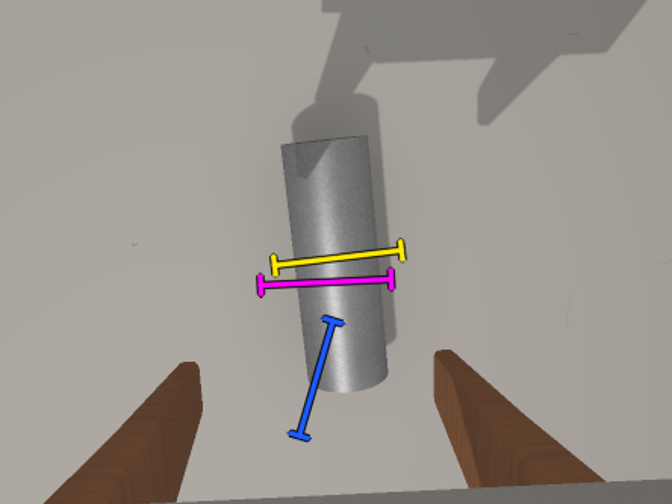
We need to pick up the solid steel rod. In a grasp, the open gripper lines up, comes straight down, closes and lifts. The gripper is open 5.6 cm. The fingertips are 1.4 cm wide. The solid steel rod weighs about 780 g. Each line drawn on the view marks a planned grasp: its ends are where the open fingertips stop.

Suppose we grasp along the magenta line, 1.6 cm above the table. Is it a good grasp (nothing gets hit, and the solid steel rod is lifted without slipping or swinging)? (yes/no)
yes
